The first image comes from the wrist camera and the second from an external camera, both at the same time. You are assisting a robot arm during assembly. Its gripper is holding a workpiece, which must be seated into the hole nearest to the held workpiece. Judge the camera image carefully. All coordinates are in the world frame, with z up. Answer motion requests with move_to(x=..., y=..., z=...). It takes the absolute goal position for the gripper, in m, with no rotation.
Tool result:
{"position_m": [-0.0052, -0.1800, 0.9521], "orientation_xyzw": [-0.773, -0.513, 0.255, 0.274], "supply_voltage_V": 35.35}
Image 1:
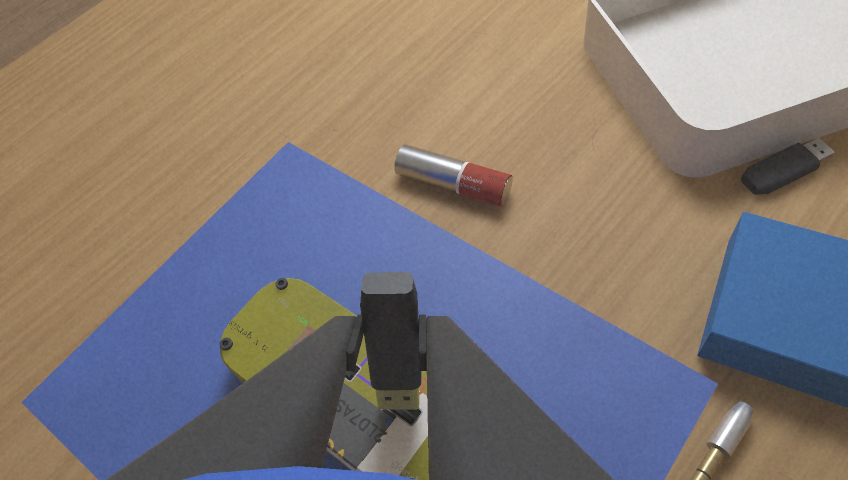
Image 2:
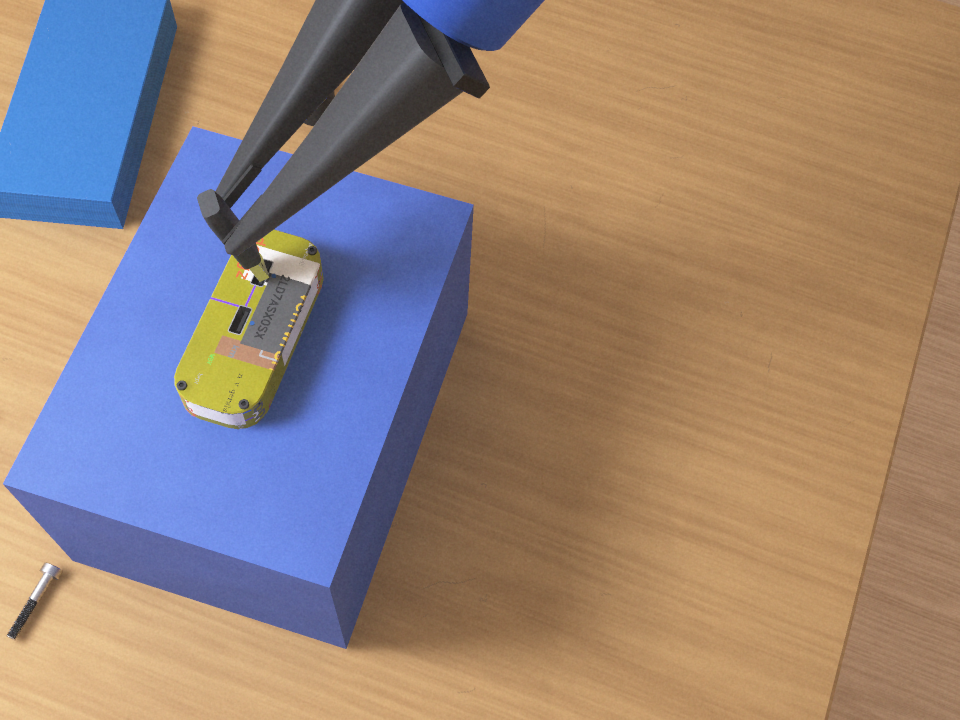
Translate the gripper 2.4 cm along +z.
move_to(x=-0.0052, y=-0.1800, z=0.9761)
